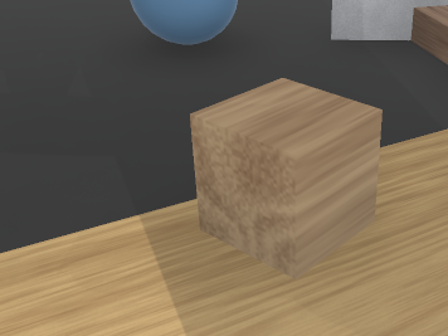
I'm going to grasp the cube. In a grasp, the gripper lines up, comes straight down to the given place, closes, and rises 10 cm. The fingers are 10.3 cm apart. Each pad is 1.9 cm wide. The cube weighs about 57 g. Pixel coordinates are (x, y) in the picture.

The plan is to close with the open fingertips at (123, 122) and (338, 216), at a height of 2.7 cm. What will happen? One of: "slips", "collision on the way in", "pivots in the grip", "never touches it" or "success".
success
